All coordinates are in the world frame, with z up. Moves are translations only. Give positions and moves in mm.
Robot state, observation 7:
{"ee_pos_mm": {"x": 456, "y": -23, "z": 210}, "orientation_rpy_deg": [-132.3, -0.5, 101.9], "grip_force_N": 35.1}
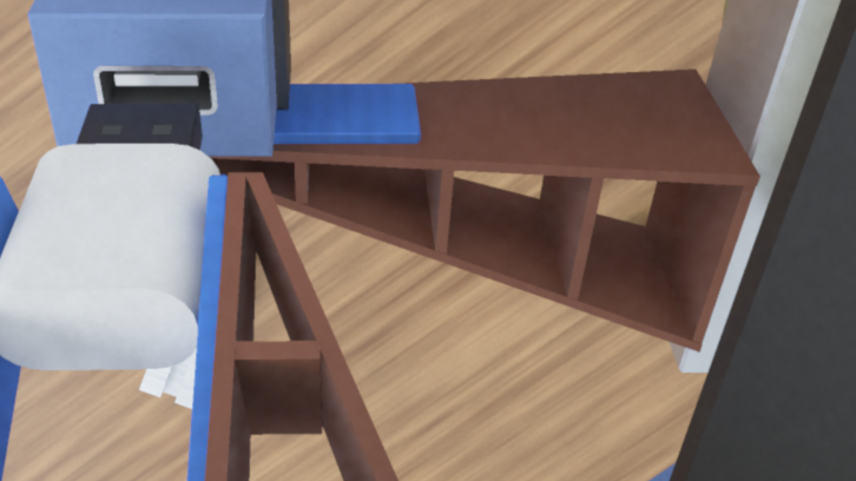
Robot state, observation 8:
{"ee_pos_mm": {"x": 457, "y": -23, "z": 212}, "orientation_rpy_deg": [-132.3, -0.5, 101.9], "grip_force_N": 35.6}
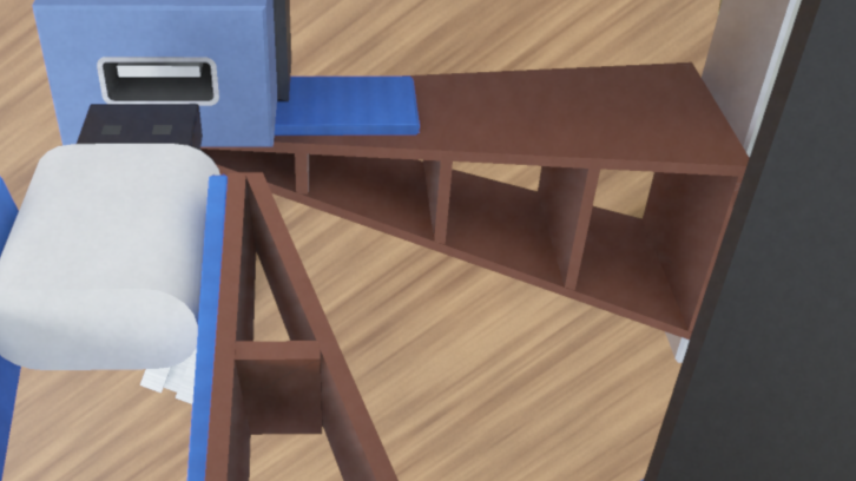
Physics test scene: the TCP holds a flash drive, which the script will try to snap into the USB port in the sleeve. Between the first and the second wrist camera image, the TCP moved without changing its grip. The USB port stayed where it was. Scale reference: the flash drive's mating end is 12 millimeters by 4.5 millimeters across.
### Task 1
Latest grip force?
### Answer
35.6 N
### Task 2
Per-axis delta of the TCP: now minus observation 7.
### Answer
{"x": 1, "y": 0, "z": 2}
